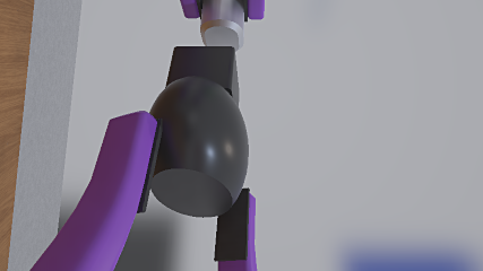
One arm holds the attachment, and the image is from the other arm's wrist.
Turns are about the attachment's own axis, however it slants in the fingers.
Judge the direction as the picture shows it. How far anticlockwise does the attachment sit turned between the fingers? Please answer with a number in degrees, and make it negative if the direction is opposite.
-23
